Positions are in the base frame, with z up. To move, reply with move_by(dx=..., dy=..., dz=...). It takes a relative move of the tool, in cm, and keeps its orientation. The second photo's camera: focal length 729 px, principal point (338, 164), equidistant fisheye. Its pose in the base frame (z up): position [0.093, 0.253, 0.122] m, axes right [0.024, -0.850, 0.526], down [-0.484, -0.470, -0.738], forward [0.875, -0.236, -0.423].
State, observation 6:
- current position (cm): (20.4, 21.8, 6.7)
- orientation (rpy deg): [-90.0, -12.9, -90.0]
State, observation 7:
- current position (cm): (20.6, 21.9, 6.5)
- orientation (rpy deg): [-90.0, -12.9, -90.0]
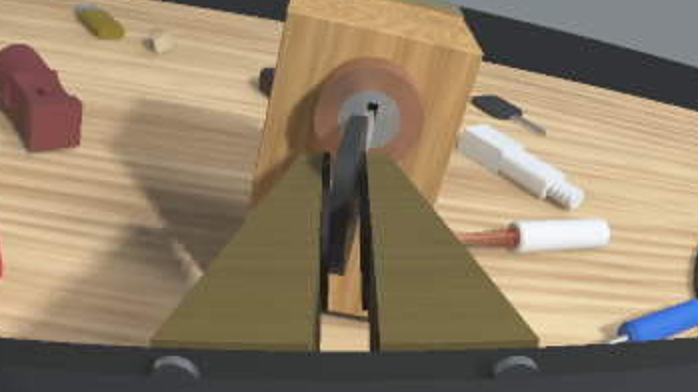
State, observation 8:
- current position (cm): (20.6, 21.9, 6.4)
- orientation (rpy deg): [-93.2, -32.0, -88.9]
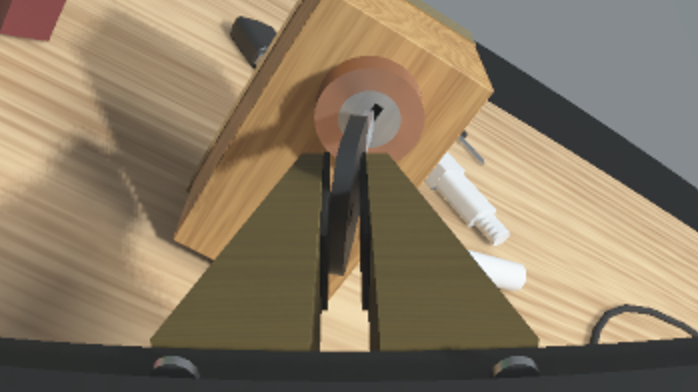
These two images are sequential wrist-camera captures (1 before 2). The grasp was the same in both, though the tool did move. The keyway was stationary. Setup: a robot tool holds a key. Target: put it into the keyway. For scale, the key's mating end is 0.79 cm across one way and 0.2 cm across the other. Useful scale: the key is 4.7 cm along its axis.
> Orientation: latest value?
[-93.2, -32.0, -88.9]

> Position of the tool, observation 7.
(20.6, 21.9, 6.5)
